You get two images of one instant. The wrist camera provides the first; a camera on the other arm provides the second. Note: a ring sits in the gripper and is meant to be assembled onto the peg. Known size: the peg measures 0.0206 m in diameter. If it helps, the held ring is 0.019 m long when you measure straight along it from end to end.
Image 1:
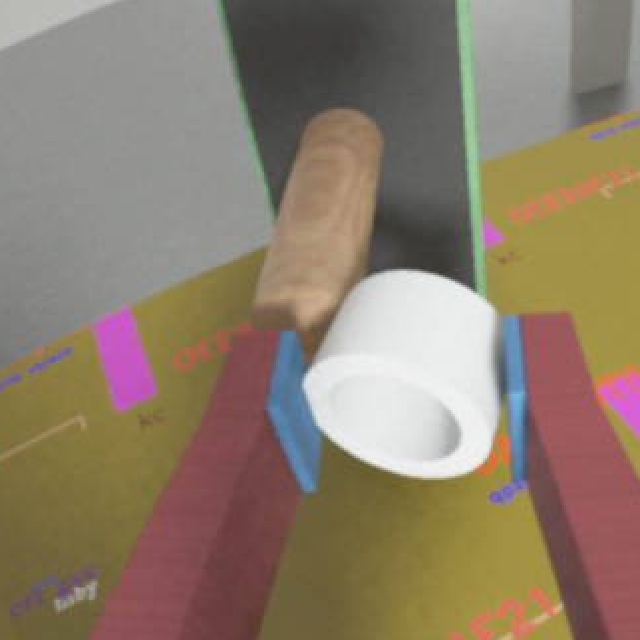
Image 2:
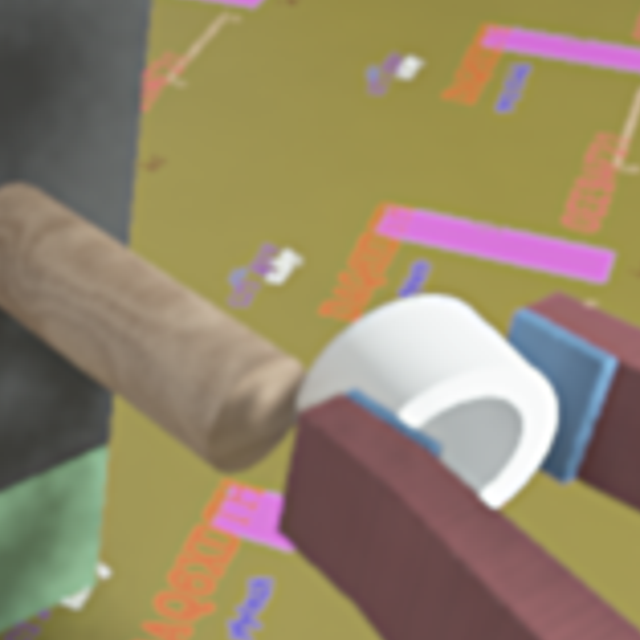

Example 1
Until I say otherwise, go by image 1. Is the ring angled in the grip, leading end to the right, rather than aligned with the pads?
yes
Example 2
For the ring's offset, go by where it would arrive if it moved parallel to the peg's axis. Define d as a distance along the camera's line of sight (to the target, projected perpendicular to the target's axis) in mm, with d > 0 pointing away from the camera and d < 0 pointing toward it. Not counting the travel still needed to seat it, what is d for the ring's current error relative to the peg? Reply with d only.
-5.0
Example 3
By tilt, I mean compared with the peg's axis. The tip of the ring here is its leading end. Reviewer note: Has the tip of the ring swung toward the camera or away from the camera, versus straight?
The tip has swung 5° toward the camera.
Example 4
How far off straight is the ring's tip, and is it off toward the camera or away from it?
5°, toward the camera
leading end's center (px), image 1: (427, 338)
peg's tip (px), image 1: (303, 326)
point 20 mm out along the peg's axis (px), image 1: (289, 409)
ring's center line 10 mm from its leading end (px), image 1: (410, 380)
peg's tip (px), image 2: (257, 417)
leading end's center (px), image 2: (387, 384)
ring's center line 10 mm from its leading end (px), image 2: (422, 422)
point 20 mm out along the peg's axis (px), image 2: (354, 486)
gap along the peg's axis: 4.6 mm
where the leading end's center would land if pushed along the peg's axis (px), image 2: (366, 370)
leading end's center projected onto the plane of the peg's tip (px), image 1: (428, 320)
